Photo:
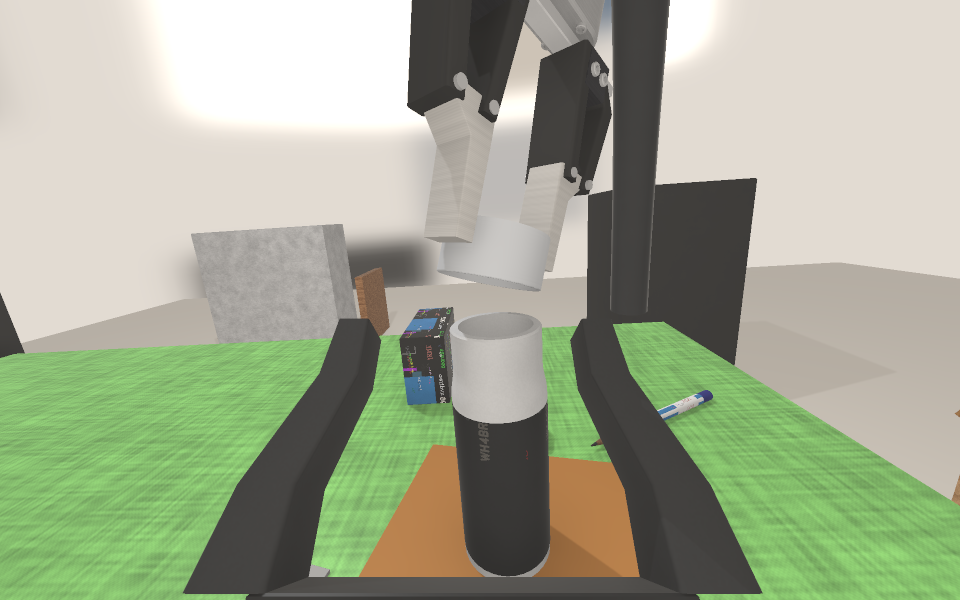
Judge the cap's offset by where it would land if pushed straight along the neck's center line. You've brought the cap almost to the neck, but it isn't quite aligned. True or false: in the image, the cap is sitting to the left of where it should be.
True
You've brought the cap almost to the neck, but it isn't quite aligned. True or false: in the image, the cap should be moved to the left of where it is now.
False
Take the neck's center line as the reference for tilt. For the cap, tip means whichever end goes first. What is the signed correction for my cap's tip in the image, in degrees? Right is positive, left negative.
14°
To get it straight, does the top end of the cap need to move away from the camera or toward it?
Toward
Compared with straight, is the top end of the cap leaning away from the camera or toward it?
Away
